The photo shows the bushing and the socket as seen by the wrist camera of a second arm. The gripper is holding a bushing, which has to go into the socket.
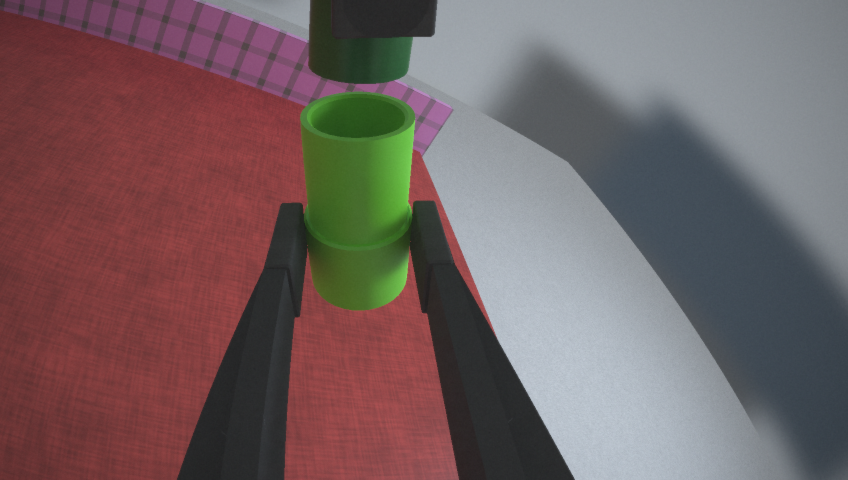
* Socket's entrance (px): (357, 113)
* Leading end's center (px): (358, 64)
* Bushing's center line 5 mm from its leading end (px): (360, 42)
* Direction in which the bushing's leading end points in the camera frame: [-0.15, 0.71, 0.69]
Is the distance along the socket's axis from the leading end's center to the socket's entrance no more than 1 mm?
No
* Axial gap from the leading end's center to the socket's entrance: 12.1 mm
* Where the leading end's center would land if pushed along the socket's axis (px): (357, 113)
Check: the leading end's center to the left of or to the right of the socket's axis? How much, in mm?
0.0 mm
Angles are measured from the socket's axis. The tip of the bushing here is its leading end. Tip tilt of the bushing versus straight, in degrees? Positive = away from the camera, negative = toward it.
+2°
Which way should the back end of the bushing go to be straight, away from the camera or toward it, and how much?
Away from the camera, 2 degrees.
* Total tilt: 4°
